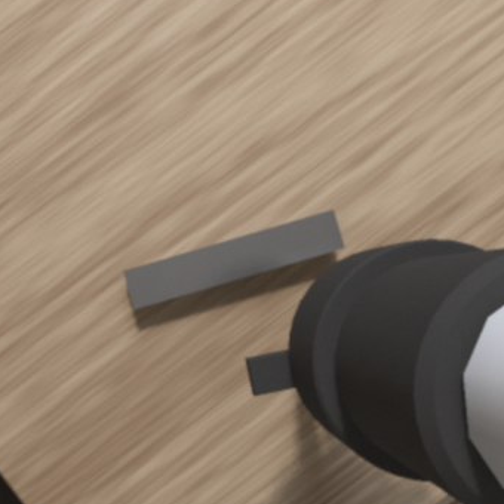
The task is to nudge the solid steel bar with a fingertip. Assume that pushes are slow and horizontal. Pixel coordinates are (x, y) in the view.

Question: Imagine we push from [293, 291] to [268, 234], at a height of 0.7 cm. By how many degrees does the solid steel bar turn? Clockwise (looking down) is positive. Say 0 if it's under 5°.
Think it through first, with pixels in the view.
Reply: In the view, it goes mostly up.
The center of mass is at [231, 260].
The push's line passes right of the center of mass.
Pushing up, right of the center of mass, turns it counterclockwise.
Answer: -20
